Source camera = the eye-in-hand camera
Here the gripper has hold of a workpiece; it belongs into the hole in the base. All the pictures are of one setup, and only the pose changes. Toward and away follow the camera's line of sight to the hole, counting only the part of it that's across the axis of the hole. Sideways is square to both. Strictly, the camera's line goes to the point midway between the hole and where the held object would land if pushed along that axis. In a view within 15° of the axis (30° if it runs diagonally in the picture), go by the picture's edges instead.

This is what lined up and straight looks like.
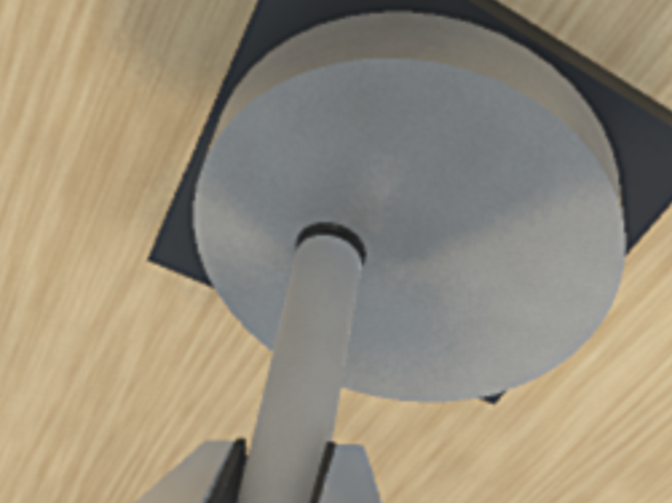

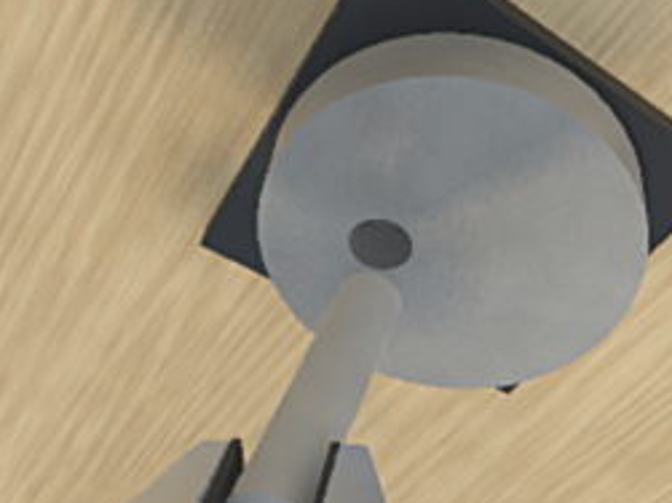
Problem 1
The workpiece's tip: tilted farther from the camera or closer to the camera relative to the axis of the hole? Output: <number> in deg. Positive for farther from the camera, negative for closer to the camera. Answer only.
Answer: 8
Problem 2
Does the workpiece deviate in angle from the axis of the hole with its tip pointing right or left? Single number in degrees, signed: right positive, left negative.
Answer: 9

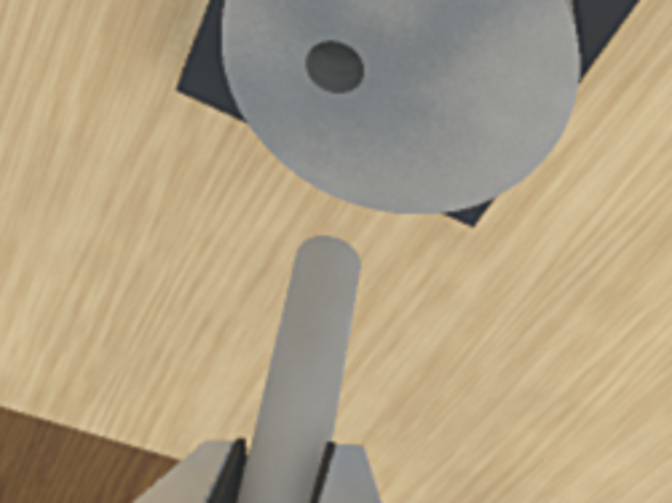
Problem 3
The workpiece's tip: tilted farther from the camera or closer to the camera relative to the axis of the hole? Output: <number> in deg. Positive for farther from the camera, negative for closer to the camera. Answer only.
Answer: 2
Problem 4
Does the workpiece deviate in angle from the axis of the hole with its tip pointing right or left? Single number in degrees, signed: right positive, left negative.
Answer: 3

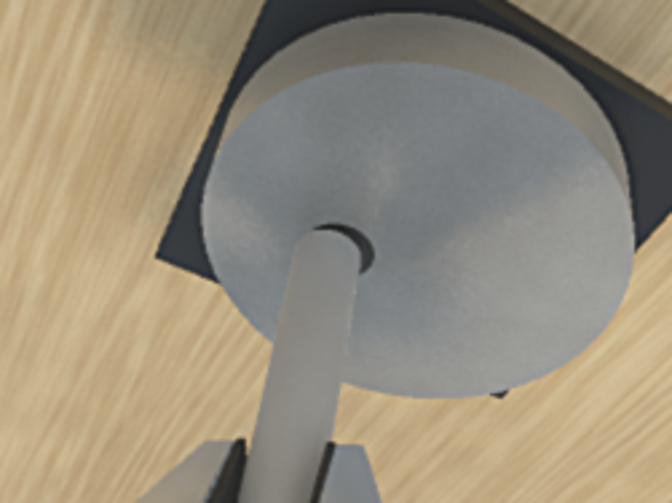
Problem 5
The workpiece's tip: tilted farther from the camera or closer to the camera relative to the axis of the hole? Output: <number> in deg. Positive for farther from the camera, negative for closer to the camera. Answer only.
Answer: 0
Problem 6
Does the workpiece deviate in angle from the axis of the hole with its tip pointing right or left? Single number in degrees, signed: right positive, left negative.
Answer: 0

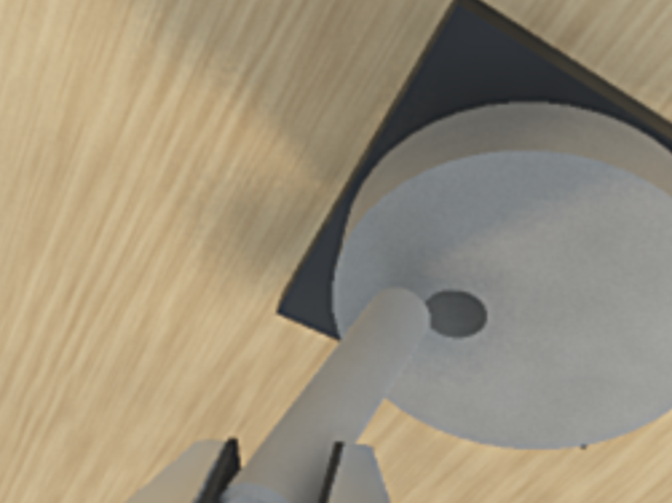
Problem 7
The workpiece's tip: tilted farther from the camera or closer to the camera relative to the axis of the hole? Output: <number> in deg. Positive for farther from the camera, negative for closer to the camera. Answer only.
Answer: 11
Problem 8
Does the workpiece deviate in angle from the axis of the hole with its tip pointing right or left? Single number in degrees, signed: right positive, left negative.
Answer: 13

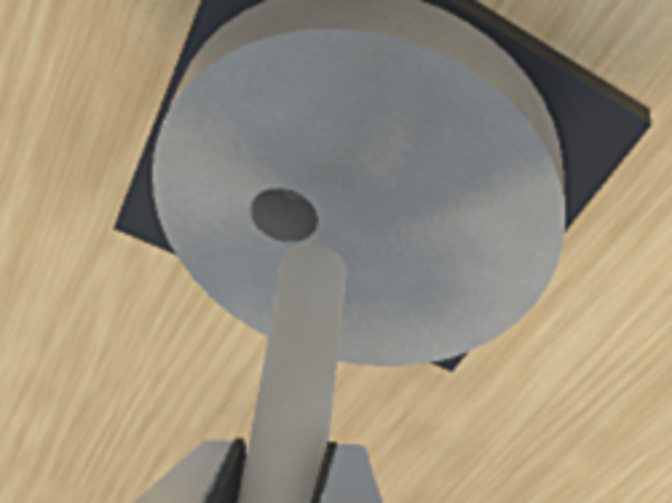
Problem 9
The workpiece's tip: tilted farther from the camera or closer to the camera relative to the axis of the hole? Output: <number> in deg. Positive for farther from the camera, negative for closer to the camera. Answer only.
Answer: 3
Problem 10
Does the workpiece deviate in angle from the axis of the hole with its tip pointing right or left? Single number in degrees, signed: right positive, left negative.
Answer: -2

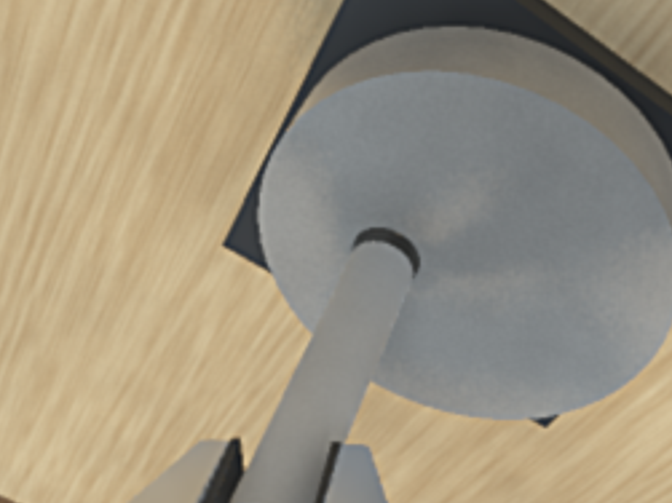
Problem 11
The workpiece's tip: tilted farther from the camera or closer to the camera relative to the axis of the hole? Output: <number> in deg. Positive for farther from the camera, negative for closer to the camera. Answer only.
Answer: 0
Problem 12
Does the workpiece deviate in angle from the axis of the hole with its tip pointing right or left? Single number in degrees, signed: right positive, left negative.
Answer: 0

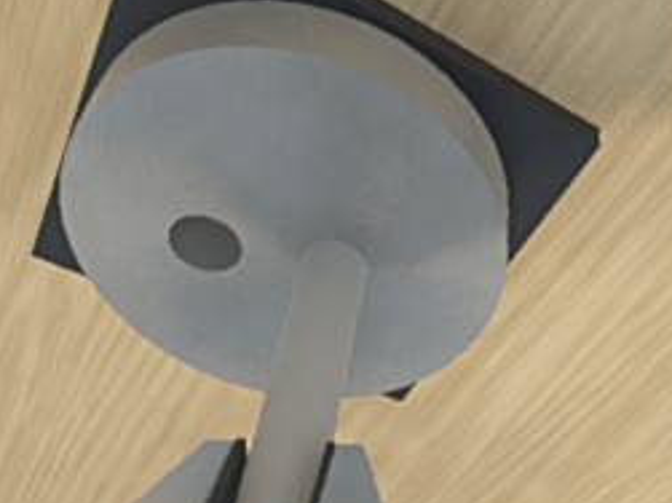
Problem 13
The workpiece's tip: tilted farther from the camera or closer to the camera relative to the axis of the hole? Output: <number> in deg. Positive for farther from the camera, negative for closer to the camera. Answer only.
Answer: 1
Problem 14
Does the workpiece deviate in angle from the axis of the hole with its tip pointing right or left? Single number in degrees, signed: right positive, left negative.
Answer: 1
